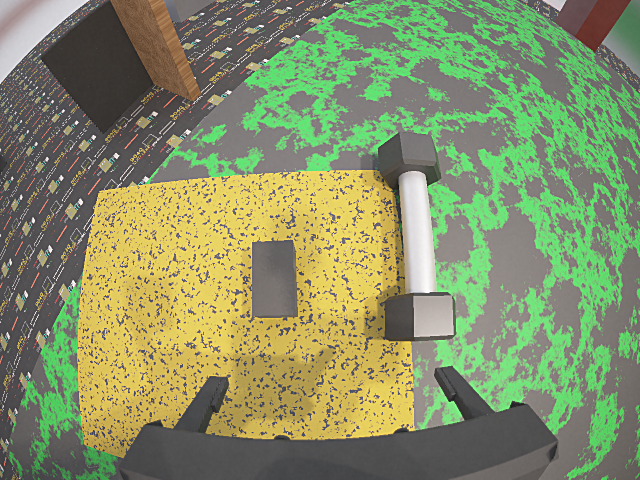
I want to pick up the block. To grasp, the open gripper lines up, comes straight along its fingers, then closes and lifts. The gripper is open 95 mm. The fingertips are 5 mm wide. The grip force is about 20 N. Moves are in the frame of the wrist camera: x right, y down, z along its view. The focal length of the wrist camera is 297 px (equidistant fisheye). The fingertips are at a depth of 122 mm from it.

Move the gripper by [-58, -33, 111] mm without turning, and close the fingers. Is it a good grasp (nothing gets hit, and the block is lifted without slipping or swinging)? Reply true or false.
true

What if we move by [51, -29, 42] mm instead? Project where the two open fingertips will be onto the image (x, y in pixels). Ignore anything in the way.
[337, 302] and [486, 291]

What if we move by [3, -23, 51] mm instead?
[256, 308] and [412, 302]

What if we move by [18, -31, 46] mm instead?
[278, 297] and [437, 290]

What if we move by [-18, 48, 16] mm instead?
[215, 436] and [383, 436]

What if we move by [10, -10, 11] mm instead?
[253, 353] and [446, 342]

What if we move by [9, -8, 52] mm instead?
[266, 332] and [418, 325]

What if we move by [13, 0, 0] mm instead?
[256, 382] and [458, 368]

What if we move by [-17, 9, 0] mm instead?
[198, 393] and [398, 392]
